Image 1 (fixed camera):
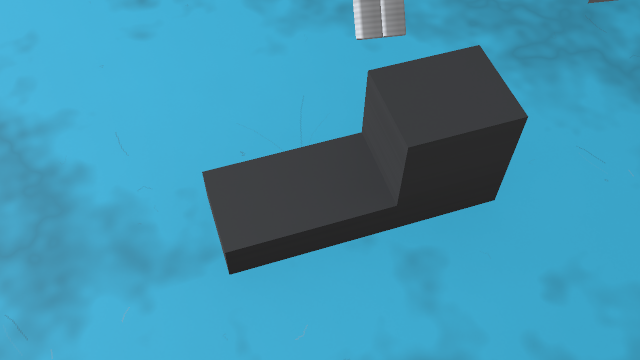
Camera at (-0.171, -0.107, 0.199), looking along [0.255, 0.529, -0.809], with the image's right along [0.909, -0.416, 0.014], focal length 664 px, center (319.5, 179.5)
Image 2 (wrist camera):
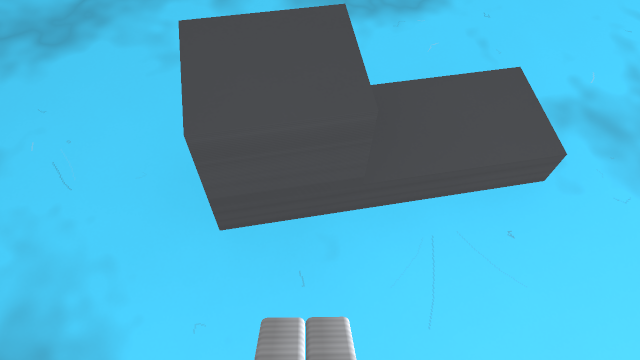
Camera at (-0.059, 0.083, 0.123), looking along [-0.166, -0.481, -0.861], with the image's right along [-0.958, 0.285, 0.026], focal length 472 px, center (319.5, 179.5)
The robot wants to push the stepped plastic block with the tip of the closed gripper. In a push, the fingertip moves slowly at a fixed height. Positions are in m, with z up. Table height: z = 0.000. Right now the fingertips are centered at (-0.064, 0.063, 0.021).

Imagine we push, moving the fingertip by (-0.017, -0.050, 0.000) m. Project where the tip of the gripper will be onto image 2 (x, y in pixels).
(314, 137)

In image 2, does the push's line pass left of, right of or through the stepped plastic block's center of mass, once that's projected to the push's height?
Left of it

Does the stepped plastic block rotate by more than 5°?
Yes

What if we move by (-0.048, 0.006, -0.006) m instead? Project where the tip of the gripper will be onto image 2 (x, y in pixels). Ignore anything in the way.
(515, 312)
